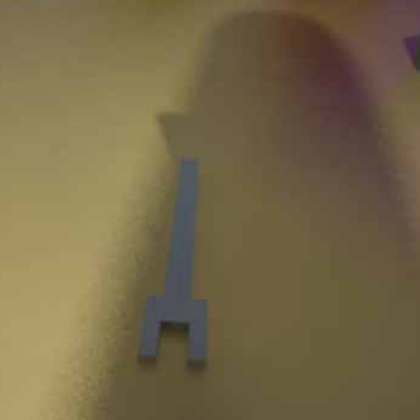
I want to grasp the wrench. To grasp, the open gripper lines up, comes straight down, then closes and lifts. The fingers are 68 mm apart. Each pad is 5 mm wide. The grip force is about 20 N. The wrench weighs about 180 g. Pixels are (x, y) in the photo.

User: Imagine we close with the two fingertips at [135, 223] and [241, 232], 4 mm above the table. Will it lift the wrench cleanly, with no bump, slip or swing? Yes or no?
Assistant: Yes
